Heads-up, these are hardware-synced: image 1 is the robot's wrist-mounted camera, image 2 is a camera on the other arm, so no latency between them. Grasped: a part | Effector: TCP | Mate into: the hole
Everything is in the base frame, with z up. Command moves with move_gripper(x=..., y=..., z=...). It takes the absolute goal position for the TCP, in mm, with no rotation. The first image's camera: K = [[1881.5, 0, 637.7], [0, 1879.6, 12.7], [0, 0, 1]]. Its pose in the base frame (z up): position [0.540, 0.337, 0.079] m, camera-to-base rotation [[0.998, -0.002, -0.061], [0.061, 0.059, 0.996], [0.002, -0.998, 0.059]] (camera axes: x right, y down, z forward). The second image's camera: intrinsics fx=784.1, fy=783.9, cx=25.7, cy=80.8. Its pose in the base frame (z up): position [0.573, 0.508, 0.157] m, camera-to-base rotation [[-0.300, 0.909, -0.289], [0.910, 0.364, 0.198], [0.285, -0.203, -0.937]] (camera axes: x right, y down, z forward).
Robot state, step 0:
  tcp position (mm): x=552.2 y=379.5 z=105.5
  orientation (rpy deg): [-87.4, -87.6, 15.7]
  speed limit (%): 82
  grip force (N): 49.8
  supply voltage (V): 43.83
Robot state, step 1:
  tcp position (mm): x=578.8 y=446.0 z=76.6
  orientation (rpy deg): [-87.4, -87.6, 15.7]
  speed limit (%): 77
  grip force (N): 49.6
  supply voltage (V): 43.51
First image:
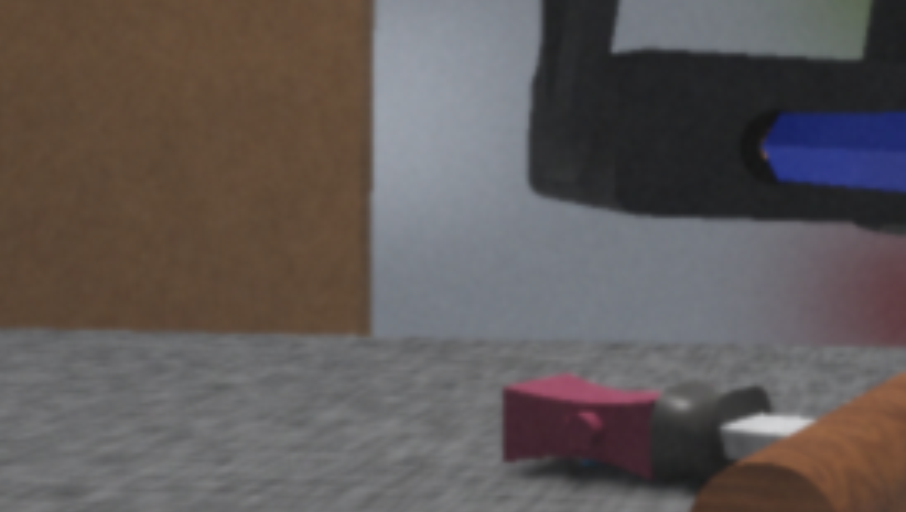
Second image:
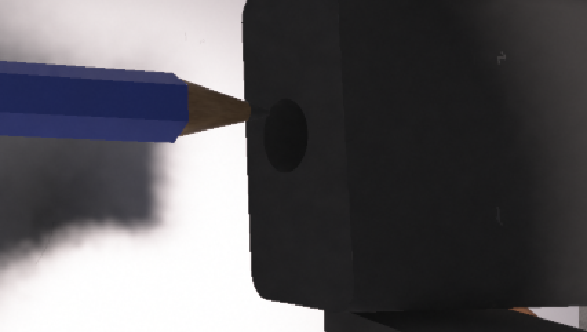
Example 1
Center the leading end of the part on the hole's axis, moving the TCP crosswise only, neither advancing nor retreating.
move_gripper(x=581.3, y=446.8, z=76.3)

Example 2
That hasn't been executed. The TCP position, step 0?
x=552.2 y=379.5 z=105.5
